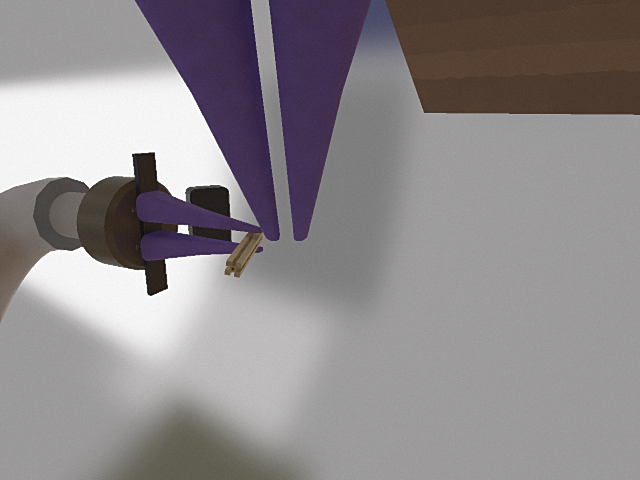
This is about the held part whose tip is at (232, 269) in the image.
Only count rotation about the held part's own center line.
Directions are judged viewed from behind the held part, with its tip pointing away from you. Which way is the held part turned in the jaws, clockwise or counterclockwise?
Counterclockwise
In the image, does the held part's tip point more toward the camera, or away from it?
Toward
